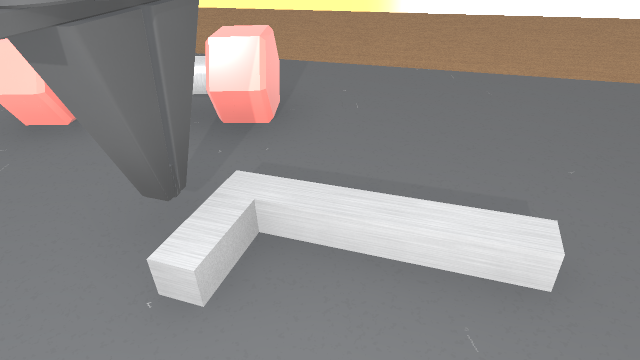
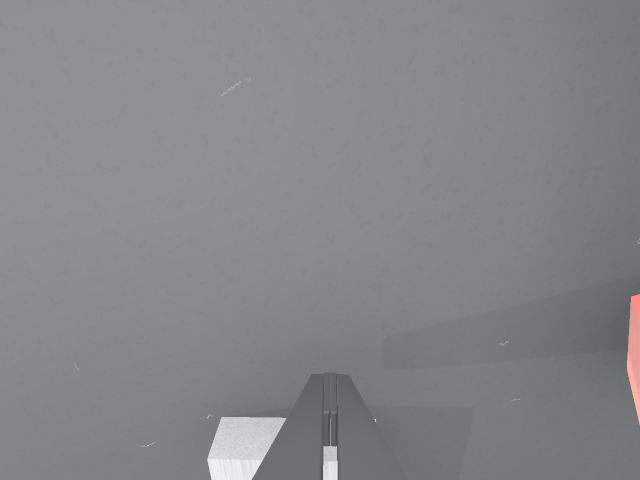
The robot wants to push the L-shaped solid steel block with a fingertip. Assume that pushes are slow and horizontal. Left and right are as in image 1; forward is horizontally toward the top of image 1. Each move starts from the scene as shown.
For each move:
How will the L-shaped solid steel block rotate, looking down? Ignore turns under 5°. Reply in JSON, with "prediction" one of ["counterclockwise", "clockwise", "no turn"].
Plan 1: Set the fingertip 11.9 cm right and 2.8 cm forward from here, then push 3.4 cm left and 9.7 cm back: {"prediction": "clockwise"}
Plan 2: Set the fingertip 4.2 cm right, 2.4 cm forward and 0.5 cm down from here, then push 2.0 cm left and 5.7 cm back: {"prediction": "counterclockwise"}
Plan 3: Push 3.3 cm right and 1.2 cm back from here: {"prediction": "no turn"}
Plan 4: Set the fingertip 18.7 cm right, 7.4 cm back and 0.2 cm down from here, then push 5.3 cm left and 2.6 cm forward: {"prediction": "no turn"}
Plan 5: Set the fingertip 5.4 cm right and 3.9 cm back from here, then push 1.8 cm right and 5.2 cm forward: {"prediction": "clockwise"}
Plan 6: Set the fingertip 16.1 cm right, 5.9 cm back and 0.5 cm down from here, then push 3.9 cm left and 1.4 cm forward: {"prediction": "no turn"}
